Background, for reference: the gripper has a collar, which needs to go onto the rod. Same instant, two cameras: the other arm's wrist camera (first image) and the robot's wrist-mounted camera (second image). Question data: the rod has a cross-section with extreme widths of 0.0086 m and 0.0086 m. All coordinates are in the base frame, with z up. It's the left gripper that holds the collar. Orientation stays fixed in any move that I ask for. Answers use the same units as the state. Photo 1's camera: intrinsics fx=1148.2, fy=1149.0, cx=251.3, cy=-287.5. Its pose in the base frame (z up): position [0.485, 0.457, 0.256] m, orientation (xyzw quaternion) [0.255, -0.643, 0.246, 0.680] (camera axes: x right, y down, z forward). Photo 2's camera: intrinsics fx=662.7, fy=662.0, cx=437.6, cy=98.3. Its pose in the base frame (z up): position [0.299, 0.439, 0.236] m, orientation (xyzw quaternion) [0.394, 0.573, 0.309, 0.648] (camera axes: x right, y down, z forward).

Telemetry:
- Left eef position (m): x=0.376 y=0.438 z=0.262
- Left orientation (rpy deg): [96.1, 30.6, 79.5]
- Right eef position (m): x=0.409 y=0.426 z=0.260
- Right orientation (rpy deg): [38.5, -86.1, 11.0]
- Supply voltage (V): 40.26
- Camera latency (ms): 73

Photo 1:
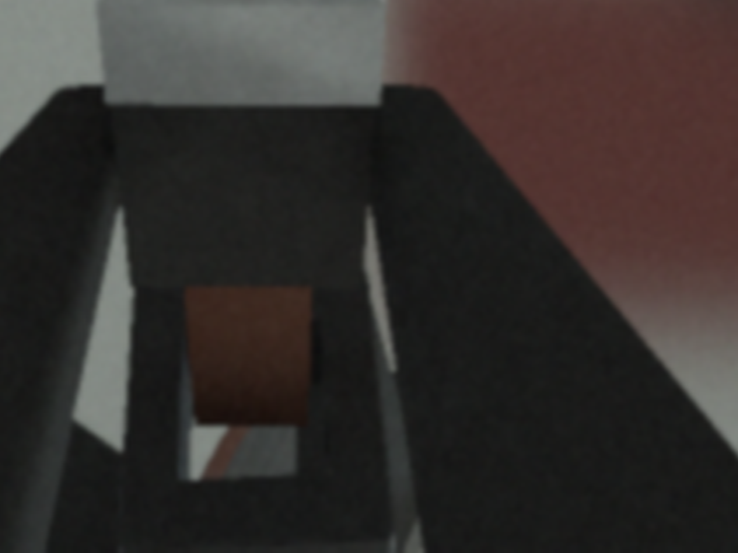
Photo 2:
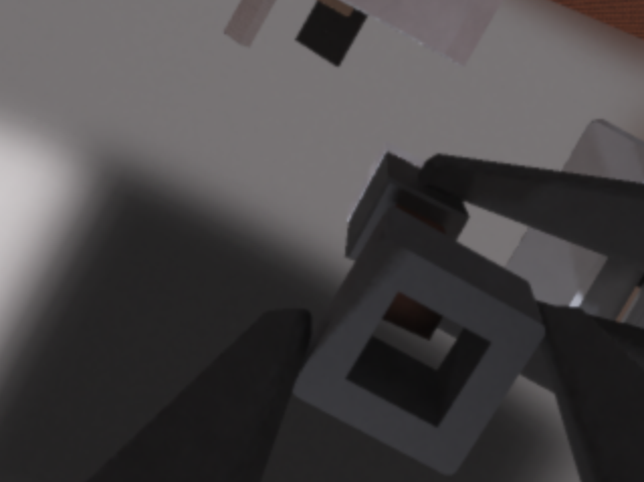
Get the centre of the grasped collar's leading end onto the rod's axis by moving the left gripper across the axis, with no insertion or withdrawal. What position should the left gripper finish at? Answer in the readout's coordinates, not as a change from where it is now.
x=0.376 y=0.438 z=0.262
